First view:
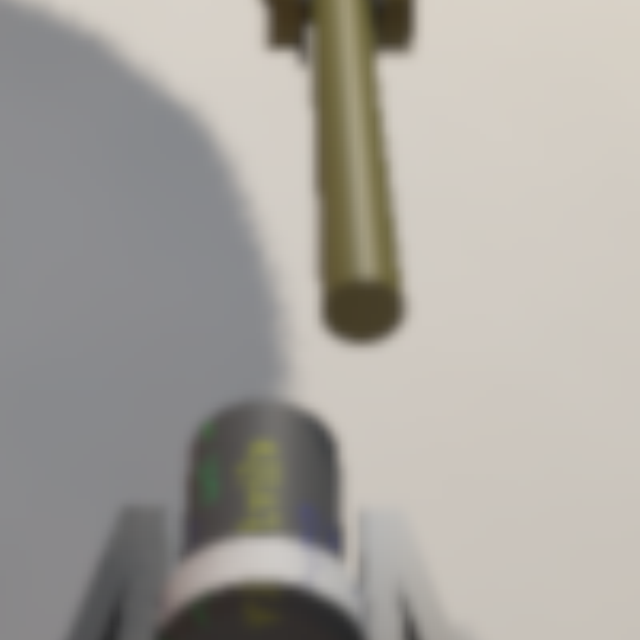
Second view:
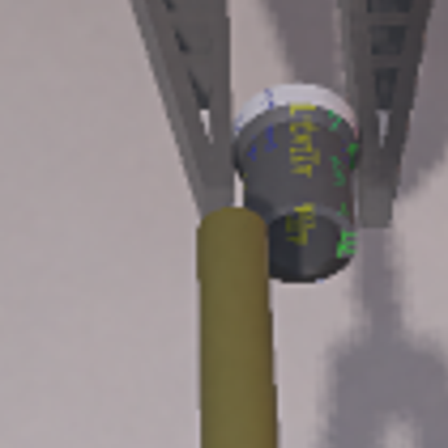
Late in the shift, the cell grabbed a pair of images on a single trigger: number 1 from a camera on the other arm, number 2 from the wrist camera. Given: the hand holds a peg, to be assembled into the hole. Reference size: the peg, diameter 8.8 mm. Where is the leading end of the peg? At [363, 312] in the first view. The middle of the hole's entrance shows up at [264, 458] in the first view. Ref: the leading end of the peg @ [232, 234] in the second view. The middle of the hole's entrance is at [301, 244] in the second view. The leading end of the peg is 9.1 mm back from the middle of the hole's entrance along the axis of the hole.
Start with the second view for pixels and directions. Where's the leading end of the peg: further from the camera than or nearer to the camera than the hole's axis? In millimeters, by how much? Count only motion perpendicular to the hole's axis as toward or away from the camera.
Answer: 11.4 mm nearer
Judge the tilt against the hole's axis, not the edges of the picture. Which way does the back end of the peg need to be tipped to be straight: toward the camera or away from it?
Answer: The back end needs to be tipped away from the camera.
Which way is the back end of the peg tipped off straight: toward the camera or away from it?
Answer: The back end is tipped toward the camera.
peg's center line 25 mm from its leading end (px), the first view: [351, 166]
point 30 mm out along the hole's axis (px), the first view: [267, 270]
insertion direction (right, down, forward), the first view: [0.01, 0.41, -0.91]
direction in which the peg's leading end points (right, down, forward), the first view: [0.02, 0.46, -0.89]
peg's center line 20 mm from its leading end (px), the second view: [236, 345]
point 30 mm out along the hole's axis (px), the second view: [312, 416]
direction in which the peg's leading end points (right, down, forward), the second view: [-0.02, -0.77, 0.64]
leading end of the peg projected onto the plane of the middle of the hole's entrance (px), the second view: [230, 184]
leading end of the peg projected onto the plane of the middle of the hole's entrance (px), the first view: [368, 373]
